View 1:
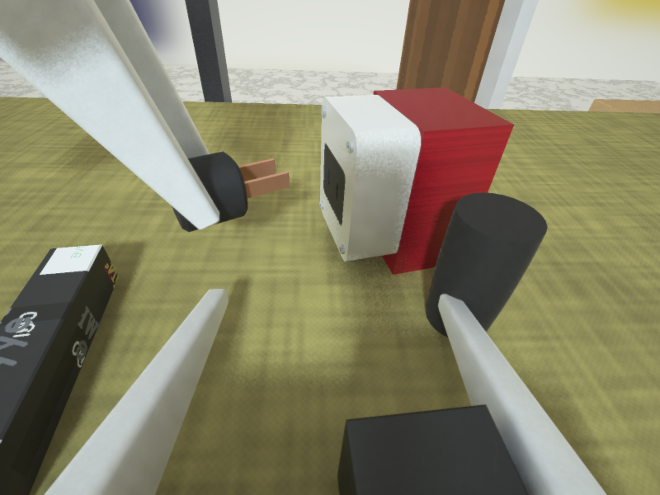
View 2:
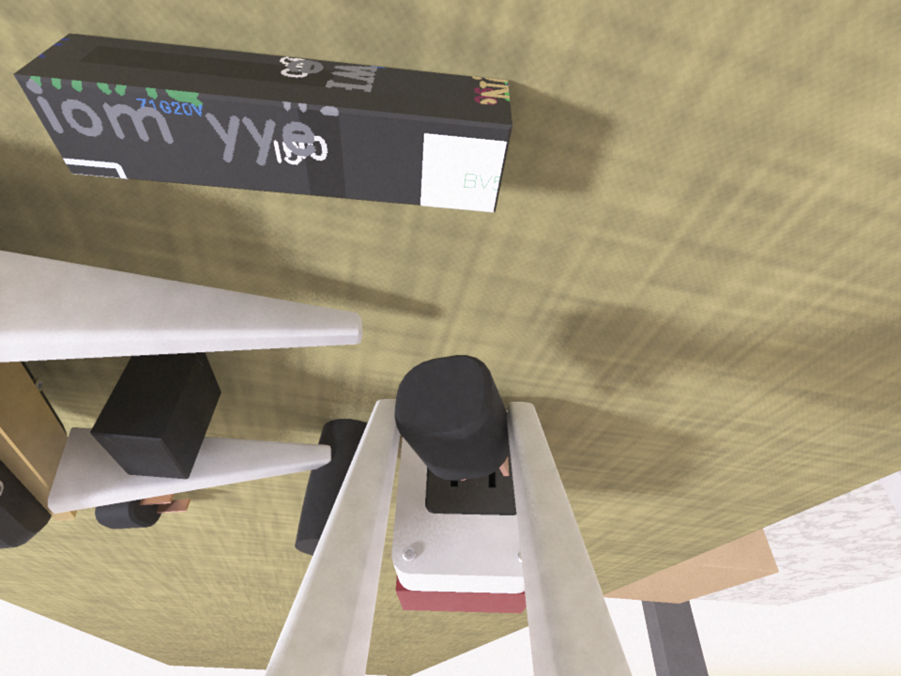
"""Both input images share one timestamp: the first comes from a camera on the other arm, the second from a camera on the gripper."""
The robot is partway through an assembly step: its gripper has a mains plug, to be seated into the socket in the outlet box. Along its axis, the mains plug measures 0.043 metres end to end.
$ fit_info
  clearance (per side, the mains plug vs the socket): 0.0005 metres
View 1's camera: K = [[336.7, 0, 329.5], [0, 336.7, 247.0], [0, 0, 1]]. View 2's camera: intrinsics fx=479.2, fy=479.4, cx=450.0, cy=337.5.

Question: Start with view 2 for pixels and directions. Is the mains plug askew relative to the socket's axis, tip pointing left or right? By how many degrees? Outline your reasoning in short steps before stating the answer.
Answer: Tip at (484, 468)
30 mm back along its center line: (456, 419)
If it were straight, that would be at (492, 417)
The difference has a component of 35.5 px left
At about 4.07 px/mm, that's 35.5 / 4.07 = 8.7 mm
Its rear end leans asin(8.7 / 30) = 17° that way, so its tip points right
Final answer: 17° right
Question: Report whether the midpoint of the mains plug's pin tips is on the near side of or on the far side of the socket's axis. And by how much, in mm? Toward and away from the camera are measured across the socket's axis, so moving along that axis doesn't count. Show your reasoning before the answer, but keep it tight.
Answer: View 2: tip at (484, 468), socket at (473, 476)
View 1: tip at (281, 172), socket at (332, 183)
Let g be the gap along the axis, d the offset away from view 2's camera, and s the offset to the right in view 2
s ≈ 3.3 mm
In view 2 it looks 2.8 mm out along the axis: 0.39 g + 0.92 d - 0.02 s = 2.8
In view 1 it looks 20.3 mm out along the axis: 0.97 g + 0.16 d + 0.2 s = 20.3
Solving: g = 21.2 mm, d = -5.9 mm
Final answer: 5.9 mm to the near side
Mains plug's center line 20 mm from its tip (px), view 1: (233, 184)
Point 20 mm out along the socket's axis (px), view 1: (286, 188)
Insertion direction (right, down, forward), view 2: [0.00, 0.63, 0.78]
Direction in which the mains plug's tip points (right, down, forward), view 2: [0.29, 0.60, 0.74]
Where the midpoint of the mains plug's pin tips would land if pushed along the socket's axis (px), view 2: (481, 495)
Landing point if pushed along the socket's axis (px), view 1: (331, 167)
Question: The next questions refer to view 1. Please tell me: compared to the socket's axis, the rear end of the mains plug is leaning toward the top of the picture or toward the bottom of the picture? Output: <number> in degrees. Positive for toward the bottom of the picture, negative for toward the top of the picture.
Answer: 8
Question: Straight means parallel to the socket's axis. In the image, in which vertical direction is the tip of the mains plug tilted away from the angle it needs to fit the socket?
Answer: Up
